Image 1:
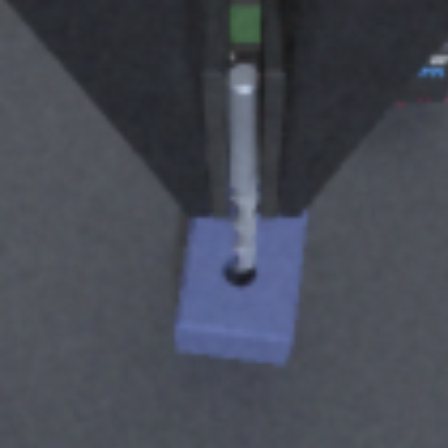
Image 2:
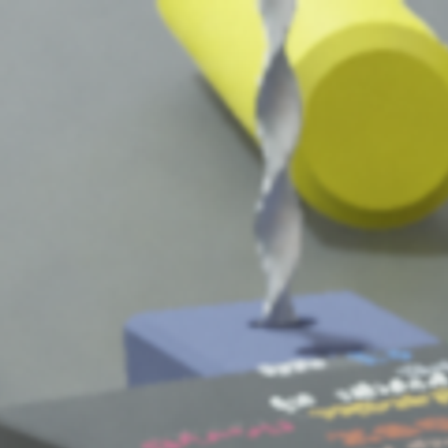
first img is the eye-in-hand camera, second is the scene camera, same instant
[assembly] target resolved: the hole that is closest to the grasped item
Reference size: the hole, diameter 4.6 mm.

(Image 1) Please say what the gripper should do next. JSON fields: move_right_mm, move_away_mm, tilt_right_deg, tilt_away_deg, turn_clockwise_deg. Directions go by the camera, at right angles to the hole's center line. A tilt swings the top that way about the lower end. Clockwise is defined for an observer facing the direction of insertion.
{"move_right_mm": -0.5, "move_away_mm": -0.6, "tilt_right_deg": 3, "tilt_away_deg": -2, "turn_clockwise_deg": 0}
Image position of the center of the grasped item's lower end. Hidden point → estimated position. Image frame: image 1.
(244, 266)
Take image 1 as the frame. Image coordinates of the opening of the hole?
(240, 270)
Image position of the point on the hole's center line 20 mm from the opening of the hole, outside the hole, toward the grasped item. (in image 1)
(246, 218)
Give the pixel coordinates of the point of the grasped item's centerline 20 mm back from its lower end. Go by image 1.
(244, 206)
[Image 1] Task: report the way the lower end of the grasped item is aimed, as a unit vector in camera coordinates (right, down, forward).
[0.00, 0.36, 0.93]
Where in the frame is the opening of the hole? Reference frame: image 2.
(283, 322)
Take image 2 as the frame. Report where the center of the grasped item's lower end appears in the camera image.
(279, 321)
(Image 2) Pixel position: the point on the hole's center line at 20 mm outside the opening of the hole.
(263, 7)
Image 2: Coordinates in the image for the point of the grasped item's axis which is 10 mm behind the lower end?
(278, 165)
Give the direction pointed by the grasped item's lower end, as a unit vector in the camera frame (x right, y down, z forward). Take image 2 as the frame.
[-0.02, 0.93, 0.37]
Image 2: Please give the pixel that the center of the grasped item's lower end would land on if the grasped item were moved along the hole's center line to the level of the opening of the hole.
(279, 324)
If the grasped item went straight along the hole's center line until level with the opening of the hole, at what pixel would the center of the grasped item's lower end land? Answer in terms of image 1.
(244, 266)
